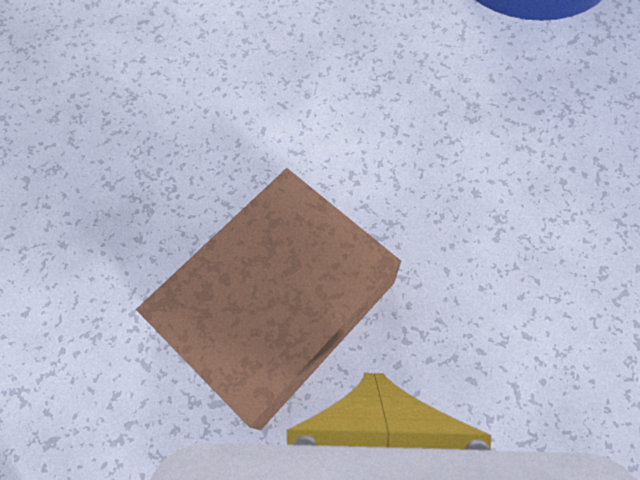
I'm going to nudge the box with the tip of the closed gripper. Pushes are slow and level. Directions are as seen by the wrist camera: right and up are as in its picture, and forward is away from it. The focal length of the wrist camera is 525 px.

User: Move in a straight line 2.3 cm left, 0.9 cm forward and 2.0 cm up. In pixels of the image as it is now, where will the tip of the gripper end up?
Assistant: [298, 312]

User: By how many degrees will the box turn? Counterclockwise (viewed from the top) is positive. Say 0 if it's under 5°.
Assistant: 0

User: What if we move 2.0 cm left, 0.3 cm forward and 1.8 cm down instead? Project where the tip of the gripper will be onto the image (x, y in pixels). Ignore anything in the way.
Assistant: [309, 438]
